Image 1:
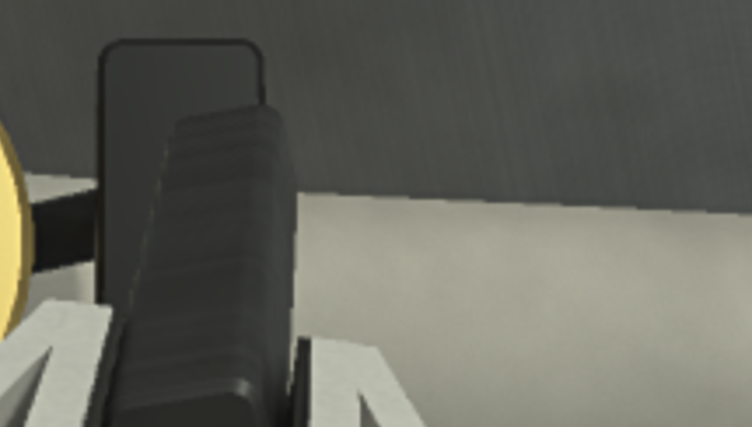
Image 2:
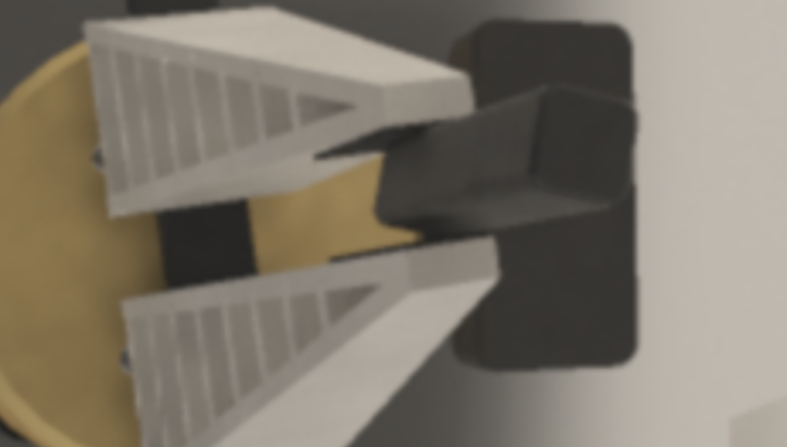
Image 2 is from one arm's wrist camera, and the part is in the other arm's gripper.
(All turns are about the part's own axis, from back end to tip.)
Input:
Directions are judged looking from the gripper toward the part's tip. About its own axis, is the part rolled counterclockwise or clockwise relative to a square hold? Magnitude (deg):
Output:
counterclockwise, 19 degrees
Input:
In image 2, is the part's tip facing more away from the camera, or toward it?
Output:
toward
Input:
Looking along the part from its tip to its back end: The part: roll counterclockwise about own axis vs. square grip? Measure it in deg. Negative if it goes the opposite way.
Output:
-19
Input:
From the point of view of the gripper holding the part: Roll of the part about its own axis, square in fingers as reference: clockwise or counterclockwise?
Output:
counterclockwise
